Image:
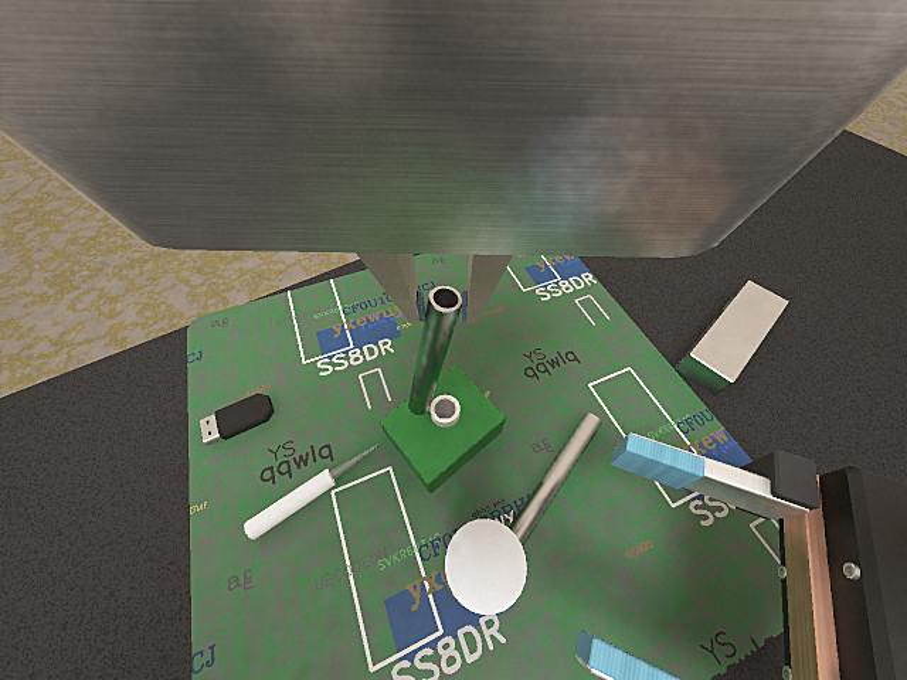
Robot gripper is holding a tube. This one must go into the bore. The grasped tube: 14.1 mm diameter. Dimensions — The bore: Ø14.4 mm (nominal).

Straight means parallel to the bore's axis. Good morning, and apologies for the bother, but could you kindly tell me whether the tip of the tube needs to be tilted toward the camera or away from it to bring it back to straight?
Toward
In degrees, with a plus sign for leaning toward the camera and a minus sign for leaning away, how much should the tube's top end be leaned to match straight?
-2.1°
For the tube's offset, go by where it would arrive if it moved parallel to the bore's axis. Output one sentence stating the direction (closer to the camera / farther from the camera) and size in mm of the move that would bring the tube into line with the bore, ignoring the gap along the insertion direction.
Move it 2.9 mm closer to the camera.
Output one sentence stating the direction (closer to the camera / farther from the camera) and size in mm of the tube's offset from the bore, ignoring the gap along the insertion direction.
The tube is 2.9 mm farther from the camera.
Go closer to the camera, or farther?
Closer.
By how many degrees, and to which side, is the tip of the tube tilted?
10.2° to the left
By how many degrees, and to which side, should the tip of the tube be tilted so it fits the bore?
10.2° to the right
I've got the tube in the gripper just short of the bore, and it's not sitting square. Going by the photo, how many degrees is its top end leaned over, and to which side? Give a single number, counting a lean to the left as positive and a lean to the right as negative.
-10.2°
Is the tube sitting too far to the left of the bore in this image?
Yes
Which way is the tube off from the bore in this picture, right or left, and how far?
Left, 17.0 mm
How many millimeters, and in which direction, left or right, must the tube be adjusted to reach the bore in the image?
17.0 mm, right
